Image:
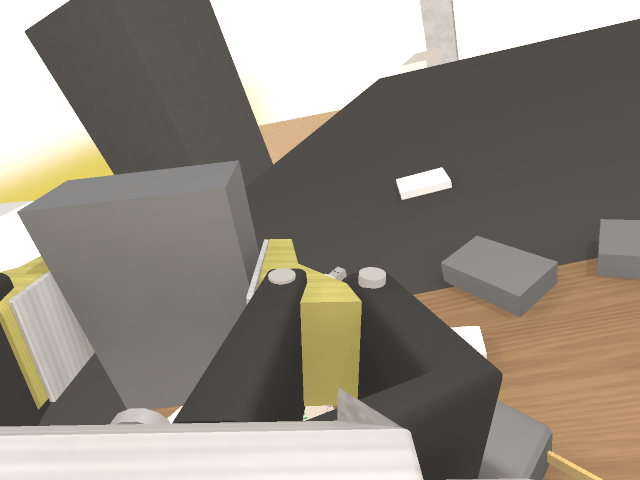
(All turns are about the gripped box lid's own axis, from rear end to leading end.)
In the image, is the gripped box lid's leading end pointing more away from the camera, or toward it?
away

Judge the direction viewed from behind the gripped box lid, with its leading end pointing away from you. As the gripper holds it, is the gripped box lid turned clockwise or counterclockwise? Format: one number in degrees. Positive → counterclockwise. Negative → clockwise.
6

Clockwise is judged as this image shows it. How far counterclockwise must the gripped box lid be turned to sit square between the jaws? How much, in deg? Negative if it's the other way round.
-6

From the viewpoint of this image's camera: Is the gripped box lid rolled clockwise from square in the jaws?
no

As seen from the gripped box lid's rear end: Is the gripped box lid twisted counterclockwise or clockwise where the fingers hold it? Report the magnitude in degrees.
counterclockwise, 6 degrees
